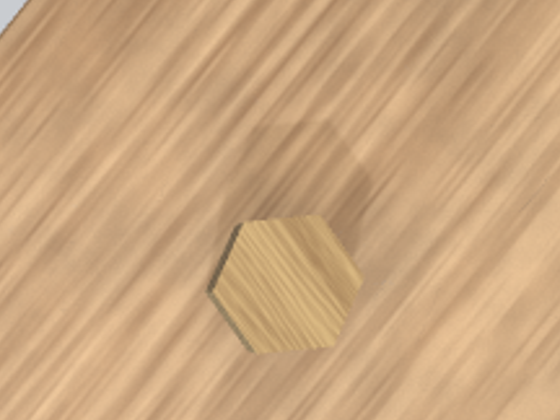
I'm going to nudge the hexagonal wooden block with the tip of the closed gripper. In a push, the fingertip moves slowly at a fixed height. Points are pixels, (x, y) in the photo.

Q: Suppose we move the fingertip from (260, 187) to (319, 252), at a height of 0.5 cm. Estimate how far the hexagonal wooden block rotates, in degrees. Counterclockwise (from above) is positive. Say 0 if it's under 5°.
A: -31
